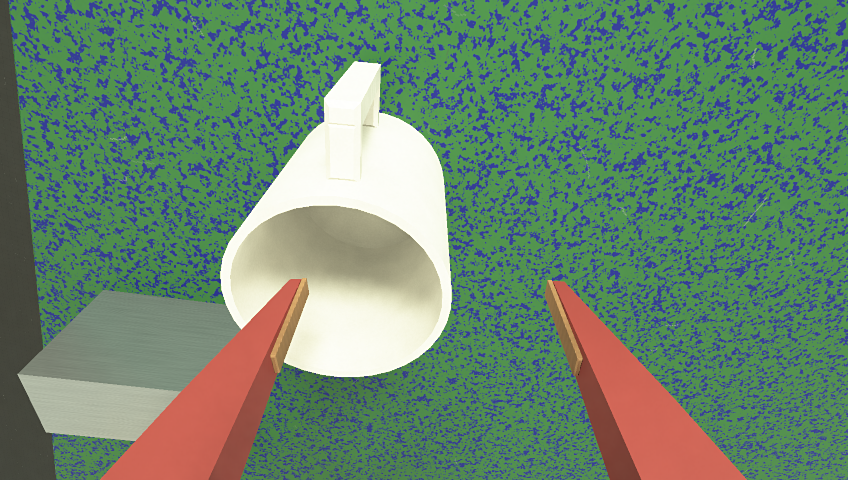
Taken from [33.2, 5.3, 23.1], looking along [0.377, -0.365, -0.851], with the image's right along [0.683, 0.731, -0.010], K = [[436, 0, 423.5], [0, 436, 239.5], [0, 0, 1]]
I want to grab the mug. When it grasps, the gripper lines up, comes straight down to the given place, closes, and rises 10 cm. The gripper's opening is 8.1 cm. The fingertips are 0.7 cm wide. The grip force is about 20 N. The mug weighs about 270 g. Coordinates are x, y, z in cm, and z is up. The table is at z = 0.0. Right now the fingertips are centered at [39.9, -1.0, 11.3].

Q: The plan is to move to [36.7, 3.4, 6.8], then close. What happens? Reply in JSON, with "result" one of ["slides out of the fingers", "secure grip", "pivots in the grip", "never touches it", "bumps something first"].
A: {"result": "bumps something first"}

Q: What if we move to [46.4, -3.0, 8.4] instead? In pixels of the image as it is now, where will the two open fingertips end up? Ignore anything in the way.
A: [403, 351] and [576, 352]

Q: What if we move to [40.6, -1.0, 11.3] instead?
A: [323, 296] and [556, 298]

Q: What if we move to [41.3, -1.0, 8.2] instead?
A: [352, 258] and [547, 260]

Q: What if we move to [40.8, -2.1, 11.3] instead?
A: [308, 315] and [534, 317]

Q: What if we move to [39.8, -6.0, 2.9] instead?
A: [285, 239] and [433, 240]

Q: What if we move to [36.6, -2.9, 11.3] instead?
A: [193, 257] and [439, 259]

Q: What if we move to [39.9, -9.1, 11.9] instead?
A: [174, 405] and [378, 407]
